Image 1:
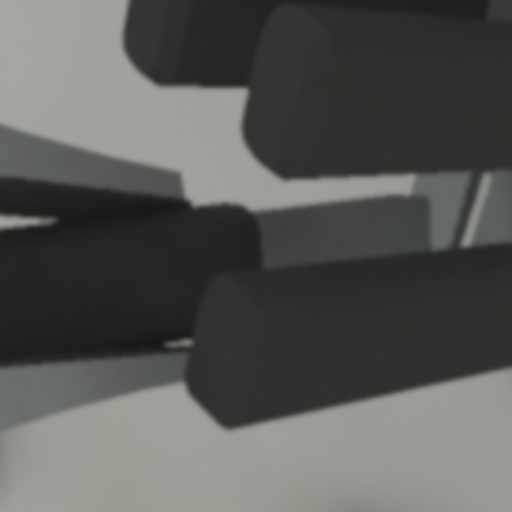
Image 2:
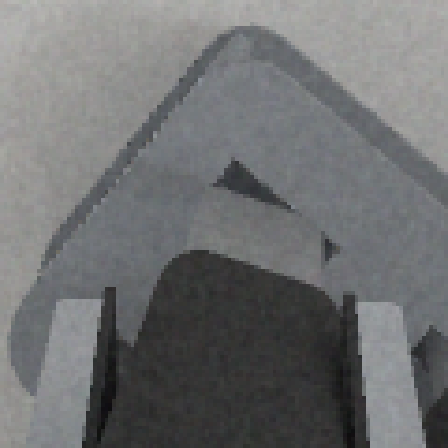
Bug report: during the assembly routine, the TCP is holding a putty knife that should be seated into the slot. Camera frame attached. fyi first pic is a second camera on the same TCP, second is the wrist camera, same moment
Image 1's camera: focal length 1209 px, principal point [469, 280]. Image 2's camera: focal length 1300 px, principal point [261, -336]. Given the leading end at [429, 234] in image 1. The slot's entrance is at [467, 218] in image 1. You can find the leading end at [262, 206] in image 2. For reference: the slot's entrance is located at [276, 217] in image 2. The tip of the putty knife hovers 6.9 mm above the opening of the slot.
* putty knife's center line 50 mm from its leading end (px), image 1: [196, 271]
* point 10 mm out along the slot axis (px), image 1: [429, 221]
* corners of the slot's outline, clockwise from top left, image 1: [473, 166], [490, 177], [461, 268], [445, 257]
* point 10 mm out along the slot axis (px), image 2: [276, 243]
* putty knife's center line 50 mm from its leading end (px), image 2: [238, 361]
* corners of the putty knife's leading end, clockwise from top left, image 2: [213, 185], [314, 218], [312, 226], [211, 193]
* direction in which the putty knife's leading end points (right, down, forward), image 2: [0.05, 0.11, 0.99]
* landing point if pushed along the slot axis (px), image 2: [263, 189]
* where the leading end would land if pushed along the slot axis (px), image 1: [455, 232]
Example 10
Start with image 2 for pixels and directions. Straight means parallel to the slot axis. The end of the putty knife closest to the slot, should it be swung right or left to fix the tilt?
It should be swung left.
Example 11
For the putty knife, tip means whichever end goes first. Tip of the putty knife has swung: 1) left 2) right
2
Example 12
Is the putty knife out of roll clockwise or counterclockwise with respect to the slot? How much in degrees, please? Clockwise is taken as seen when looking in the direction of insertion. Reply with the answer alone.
counterclockwise, 23°
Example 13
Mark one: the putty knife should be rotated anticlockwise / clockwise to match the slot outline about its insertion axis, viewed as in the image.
clockwise
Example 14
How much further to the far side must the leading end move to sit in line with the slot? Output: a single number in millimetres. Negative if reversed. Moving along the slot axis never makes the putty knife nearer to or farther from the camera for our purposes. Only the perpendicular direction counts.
+4
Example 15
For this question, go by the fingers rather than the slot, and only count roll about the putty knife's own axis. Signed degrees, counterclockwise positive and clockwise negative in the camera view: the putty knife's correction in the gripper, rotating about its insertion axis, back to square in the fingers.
15°
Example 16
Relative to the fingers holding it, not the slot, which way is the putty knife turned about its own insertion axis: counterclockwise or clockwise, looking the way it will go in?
Clockwise
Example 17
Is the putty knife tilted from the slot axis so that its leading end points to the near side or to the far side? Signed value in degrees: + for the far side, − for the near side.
+2
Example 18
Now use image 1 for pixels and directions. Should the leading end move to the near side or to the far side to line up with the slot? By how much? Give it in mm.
near side, 4 mm
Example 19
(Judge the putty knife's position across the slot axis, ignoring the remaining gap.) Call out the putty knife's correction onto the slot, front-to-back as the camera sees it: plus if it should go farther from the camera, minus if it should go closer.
-4 mm
